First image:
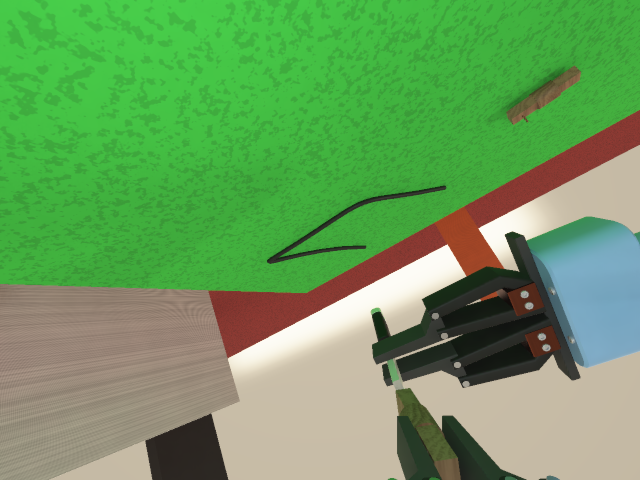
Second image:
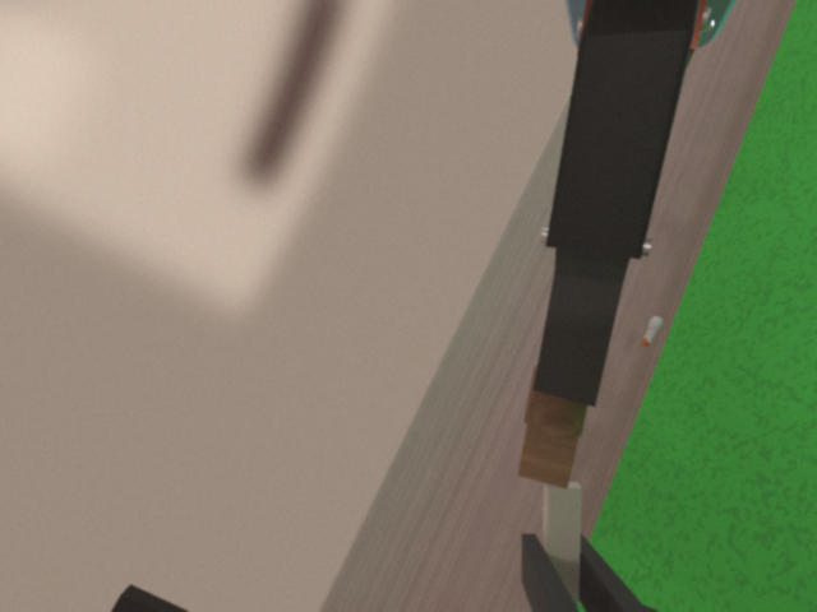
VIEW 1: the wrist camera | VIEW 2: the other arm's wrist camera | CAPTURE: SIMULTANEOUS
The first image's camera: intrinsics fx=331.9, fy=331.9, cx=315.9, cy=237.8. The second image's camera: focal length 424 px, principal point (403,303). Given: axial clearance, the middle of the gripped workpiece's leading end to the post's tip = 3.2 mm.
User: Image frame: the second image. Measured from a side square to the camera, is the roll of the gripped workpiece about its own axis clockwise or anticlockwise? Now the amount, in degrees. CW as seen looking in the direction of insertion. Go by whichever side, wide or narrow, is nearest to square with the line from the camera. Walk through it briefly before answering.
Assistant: Across its leading end, its midline runs from (518,469) to (566,482)
Square to the camera, that would run from (518,467) to (566,483)
So it's rolled about 6° anticlockwise
=> 6 degrees anticlockwise
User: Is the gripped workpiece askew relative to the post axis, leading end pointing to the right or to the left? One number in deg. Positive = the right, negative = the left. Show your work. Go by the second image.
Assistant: Leading end at (542,475)
20 mm back along its center line: (552,425)
If it were straight, that would be at (543,421)
The difference has a component of 9.3 px to the right
At about 2.97 px/mm, that's 9.3 / 2.97 = 3.1 mm
Its tail end leans asin(3.1 / 20) = 9° that way, so its leading end points to the left
=> -9
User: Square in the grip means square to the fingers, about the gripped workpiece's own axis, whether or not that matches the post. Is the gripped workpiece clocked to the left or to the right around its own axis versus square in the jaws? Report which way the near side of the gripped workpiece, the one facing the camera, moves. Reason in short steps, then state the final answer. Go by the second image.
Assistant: Across its leading end, its midline runs from (518,469) to (566,482)
Square in the fingers, that would run from (518,467) to (566,484)
So it's rolled about 8° to the right
=> right
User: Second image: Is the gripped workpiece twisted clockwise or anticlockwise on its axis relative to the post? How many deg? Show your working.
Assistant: Across its leading end, its midline runs from (518,469) to (566,482)
Matched to the post, that would run from (519,473) to (565,478)
So it's rolled about 18° clockwise
=> 18 degrees clockwise
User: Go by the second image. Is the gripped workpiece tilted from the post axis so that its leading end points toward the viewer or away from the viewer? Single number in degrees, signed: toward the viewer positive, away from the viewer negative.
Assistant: -6
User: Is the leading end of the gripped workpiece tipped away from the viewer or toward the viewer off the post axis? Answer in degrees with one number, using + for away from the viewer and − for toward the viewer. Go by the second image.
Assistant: 6
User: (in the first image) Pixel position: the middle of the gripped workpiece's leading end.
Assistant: (404,402)
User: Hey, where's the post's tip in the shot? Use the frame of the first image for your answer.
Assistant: (399,389)
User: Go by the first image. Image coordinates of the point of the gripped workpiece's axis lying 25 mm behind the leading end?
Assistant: (417,425)
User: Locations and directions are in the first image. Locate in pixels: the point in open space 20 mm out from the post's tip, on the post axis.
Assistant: (406,411)
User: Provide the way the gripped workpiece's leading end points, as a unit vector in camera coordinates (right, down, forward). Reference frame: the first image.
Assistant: [-0.02, 0.00, 1.00]
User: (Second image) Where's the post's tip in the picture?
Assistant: (562,484)
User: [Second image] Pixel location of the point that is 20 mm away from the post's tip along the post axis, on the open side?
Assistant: (563,431)
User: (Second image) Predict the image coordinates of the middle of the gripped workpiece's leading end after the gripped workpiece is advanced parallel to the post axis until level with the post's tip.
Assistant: (542,484)
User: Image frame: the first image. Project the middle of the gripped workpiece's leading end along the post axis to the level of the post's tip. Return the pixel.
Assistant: (403,399)
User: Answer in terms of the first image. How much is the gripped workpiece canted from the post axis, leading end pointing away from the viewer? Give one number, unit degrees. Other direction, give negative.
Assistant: 8
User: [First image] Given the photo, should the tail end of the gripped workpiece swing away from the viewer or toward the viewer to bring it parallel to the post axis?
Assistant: away
